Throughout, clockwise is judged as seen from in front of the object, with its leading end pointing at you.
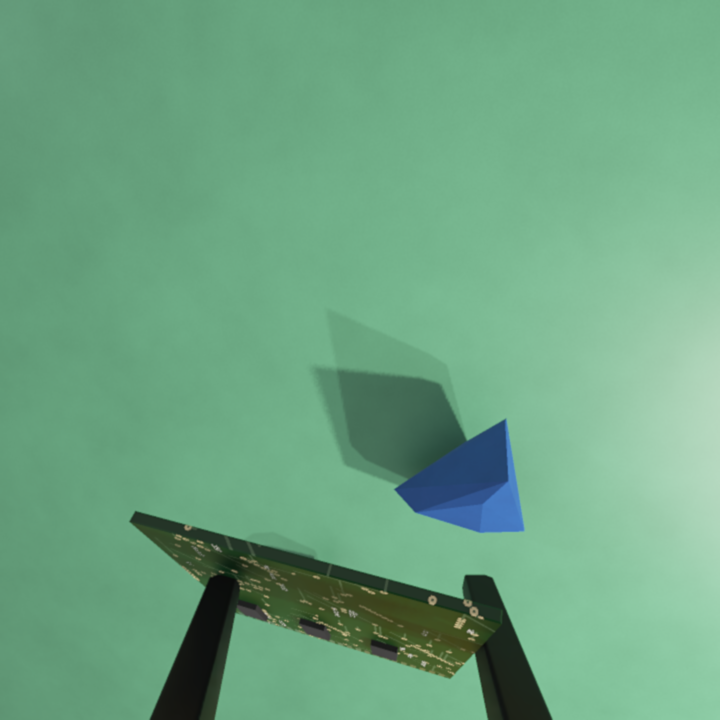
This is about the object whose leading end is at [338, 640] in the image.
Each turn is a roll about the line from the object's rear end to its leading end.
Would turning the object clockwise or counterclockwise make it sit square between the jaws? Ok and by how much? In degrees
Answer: 15° clockwise

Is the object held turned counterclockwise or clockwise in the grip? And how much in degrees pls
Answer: 15° counterclockwise
